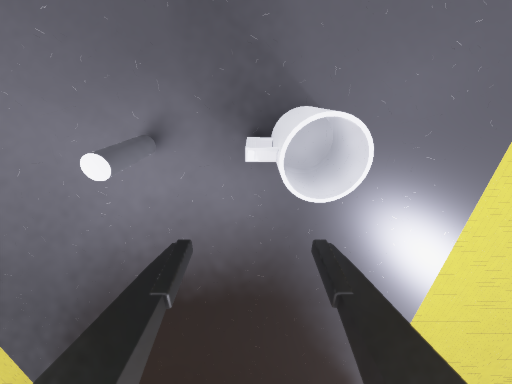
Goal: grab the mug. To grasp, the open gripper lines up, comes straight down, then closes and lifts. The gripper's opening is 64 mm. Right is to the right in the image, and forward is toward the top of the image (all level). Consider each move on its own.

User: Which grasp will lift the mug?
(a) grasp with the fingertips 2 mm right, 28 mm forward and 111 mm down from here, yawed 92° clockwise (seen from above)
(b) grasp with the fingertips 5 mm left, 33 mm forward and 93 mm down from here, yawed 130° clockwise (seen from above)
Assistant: (a)

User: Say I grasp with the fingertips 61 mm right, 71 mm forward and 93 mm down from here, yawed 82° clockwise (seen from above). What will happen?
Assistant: It's held firmly, and lifts cleanly.

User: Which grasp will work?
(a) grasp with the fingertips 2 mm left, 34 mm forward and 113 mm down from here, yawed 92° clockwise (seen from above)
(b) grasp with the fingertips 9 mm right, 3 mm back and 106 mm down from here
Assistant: (a)

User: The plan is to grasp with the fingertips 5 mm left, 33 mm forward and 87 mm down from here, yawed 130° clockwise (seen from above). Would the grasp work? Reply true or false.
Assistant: false

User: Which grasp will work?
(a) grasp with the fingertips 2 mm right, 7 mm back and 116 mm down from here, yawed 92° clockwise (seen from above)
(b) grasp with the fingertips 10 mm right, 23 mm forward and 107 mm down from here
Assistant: (b)

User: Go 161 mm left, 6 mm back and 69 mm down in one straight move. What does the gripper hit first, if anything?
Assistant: Nothing

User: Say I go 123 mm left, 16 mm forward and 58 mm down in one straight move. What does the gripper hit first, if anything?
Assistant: Nothing

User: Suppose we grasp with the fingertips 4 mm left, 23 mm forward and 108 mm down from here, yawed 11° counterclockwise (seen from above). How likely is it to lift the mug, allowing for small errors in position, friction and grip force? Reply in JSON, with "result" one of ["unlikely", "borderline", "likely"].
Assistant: {"result": "borderline"}
